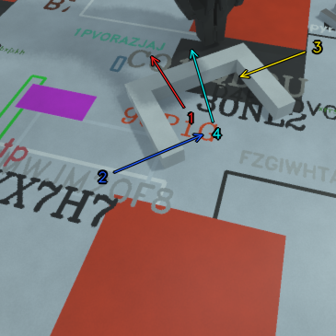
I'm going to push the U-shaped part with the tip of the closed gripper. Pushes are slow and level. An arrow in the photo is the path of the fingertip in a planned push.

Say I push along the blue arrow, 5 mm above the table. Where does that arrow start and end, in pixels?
From (114, 172) to (202, 135)

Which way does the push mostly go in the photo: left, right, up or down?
right

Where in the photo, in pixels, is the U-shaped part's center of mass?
(202, 90)

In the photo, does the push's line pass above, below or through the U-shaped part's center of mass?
Below it

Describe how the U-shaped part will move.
It slides, and turns counterclockwise by about 20° (seen from above).
